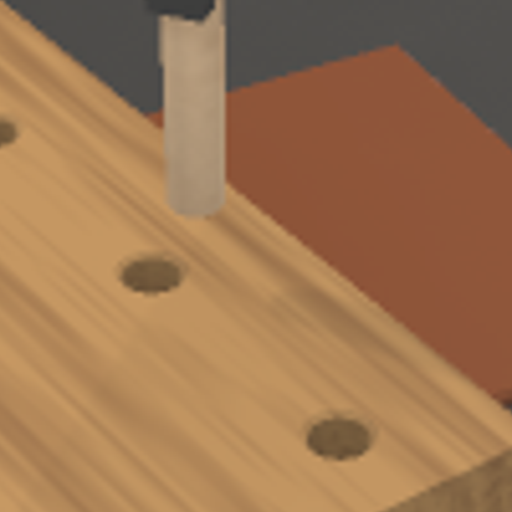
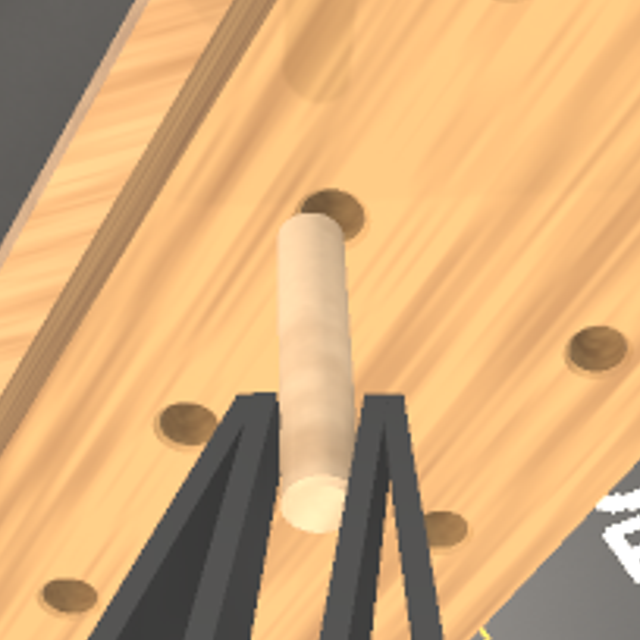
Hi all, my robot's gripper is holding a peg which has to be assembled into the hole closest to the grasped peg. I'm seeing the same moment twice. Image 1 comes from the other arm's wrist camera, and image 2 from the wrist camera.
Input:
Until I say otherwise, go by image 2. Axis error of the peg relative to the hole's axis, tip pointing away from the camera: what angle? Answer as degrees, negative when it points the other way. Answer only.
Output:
+1
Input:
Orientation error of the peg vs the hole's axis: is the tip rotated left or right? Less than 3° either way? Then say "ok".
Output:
Left
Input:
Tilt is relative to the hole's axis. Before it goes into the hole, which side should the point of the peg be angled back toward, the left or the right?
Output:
It should be angled back toward the right.
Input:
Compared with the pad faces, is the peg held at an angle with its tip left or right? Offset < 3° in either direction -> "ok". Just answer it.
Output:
Left
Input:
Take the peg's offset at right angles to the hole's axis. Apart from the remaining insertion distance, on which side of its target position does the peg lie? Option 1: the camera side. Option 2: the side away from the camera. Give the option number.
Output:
1
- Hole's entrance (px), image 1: [151, 271]
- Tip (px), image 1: [196, 202]
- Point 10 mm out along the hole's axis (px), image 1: [152, 171]
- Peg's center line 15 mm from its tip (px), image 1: [193, 55]
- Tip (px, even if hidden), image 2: [310, 236]
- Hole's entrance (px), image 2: [332, 220]
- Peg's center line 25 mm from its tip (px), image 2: [319, 462]
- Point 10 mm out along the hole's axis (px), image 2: [325, 295]
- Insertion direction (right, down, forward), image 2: [-0.07, -0.66, 0.75]
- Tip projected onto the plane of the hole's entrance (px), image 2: [316, 183]
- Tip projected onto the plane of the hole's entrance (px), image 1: [195, 274]
